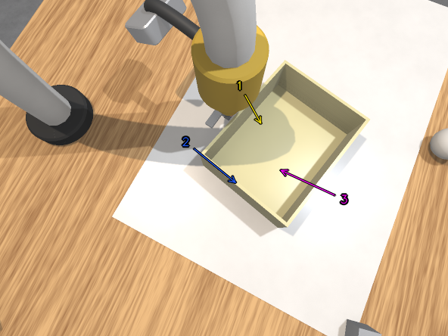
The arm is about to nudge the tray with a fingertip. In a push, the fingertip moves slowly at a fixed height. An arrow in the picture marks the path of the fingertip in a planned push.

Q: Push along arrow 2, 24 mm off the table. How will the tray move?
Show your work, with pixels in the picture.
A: The push goes from [194, 148] to [235, 182].
In the picture, it goes mostly right.
The center of mass is at [280, 145].
The push's line passes below the center of mass.
Pushing right, below the center of mass, turns it counterclockwise.
Answer: It slides, and turns counterclockwise by about 20° (seen from above).
